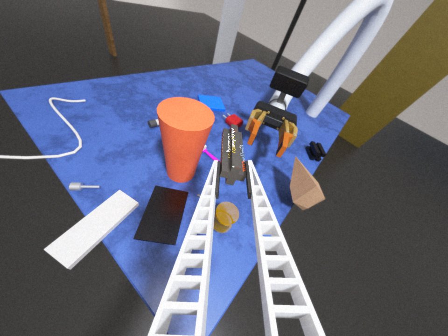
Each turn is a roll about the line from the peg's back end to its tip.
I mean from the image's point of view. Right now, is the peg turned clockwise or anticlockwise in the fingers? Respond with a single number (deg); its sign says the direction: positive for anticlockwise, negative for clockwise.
-16.5
